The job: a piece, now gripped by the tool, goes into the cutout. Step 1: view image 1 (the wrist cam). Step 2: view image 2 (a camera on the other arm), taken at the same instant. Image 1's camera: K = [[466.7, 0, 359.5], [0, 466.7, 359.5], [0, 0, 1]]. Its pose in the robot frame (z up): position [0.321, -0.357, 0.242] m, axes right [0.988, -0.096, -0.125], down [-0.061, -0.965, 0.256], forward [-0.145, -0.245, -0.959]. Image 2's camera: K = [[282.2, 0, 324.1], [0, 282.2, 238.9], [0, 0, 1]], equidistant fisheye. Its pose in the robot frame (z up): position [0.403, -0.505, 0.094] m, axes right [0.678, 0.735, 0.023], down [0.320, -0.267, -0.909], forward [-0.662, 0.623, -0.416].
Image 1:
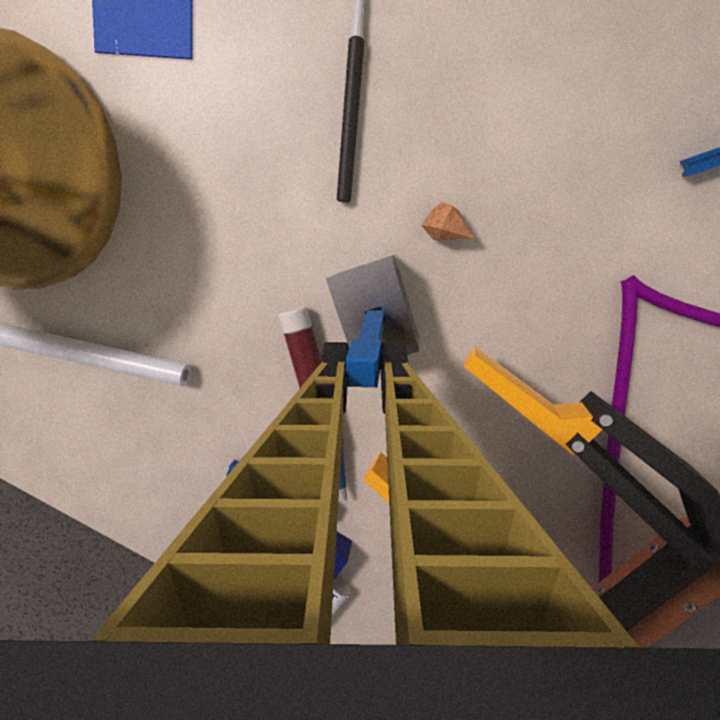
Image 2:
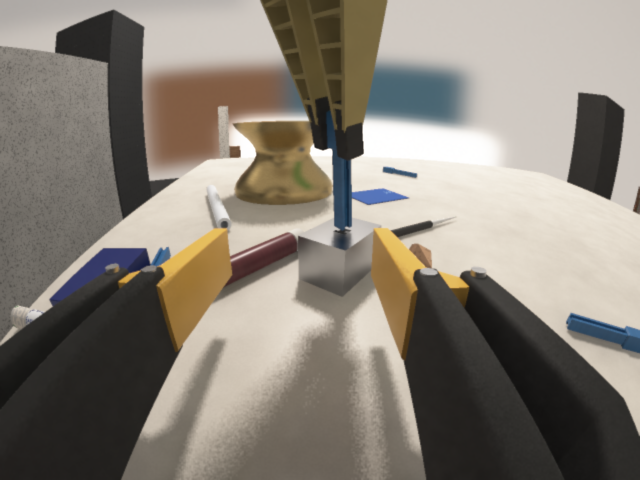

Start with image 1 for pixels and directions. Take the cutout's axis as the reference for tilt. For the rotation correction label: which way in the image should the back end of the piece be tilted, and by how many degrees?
Left, 2°
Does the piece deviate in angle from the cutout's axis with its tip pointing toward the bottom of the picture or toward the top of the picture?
Up
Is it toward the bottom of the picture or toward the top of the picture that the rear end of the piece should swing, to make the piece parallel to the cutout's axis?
Up
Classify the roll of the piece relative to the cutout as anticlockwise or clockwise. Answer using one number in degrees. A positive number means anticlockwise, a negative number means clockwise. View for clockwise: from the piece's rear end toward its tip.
-19
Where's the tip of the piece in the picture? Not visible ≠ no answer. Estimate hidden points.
[375, 318]
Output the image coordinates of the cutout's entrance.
[375, 317]
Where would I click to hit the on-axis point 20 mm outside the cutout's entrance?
[370, 325]
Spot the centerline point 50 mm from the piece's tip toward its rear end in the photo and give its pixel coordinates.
[366, 355]
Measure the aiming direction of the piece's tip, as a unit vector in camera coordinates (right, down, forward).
[0.10, -0.35, 0.93]
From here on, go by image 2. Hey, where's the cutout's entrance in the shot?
[342, 230]
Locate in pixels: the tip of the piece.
[342, 226]
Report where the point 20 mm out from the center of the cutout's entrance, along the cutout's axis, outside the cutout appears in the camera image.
[344, 198]
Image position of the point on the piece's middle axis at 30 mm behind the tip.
[342, 178]
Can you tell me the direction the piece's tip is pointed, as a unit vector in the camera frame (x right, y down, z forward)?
[0.04, 0.87, 0.49]
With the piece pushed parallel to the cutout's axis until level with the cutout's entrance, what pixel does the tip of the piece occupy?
[342, 230]
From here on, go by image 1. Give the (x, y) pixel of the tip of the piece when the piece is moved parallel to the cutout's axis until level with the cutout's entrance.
[375, 317]
